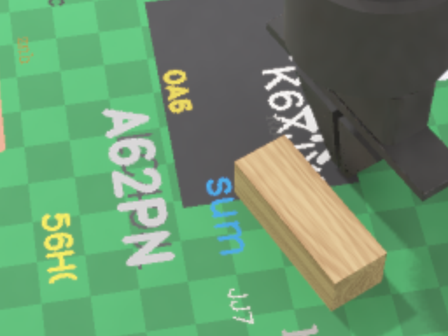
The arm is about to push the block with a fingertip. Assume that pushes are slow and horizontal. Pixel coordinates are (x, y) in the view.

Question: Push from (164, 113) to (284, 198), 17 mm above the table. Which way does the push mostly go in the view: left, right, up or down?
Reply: right

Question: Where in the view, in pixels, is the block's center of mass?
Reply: (307, 221)

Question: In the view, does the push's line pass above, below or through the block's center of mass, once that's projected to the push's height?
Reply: Through it

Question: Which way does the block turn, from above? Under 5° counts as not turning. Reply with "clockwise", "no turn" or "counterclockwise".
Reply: no turn
